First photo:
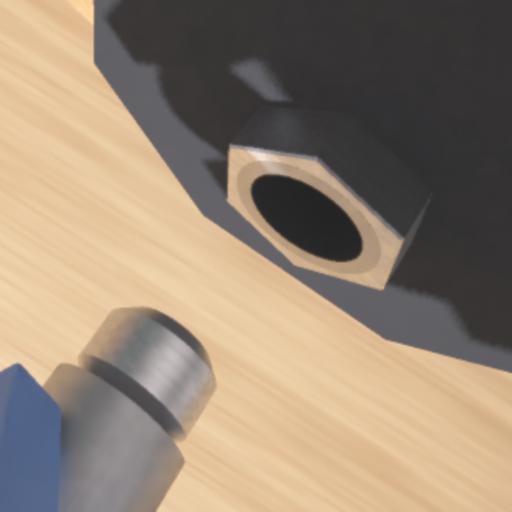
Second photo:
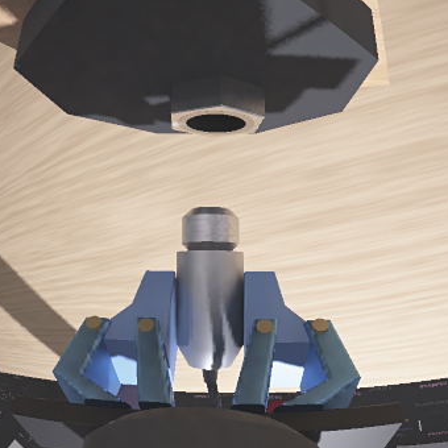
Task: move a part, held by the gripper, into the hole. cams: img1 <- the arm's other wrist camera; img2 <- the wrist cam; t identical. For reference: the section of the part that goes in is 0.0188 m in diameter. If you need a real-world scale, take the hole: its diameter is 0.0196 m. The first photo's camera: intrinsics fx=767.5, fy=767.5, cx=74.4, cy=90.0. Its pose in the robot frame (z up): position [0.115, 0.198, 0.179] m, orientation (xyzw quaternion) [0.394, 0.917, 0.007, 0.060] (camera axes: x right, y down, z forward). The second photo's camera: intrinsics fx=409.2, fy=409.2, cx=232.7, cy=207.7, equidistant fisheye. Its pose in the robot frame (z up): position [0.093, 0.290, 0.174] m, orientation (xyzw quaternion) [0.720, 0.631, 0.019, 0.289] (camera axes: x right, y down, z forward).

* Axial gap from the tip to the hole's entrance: 27.5 mm
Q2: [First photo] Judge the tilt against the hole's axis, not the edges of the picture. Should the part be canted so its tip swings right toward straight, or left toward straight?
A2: Right
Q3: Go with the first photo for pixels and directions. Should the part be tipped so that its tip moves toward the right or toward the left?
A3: Its tip should move toward the right.
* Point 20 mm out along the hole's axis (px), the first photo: [236, 315]
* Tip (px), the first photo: [171, 336]
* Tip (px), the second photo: [210, 210]
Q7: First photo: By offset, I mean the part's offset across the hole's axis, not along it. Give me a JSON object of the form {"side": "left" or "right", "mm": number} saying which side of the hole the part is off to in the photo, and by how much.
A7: {"side": "left", "mm": 5.7}
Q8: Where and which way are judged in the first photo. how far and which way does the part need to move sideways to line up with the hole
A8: 5.7 mm right
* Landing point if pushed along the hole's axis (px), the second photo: [211, 129]
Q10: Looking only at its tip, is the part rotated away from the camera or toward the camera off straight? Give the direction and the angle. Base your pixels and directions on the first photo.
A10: Away from the camera, 2.3°
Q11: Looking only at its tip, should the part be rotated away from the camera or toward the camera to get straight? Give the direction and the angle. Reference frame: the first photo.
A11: Toward the camera, 2.3°
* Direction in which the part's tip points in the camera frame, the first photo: [0.60, -0.65, 0.48]
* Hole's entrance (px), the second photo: [216, 123]
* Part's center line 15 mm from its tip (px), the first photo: [114, 420]
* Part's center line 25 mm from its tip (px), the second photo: [210, 286]
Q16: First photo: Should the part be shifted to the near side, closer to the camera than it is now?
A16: Yes
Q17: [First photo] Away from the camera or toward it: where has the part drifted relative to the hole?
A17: Away from it
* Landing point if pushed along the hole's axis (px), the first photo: [267, 206]
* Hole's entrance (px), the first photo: [304, 218]
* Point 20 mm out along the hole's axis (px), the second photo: [215, 184]
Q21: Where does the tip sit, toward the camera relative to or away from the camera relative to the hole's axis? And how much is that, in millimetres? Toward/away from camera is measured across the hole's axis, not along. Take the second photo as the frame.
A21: 6.9 mm away
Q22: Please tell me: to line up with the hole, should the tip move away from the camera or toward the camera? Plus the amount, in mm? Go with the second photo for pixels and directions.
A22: 6.9 mm toward
